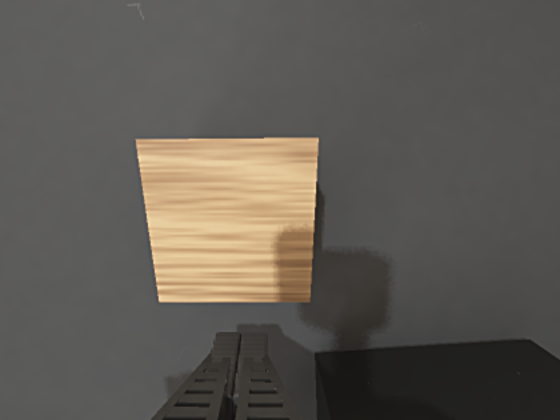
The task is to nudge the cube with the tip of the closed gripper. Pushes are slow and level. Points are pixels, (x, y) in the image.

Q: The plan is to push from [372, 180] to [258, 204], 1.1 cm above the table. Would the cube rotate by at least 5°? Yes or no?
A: No
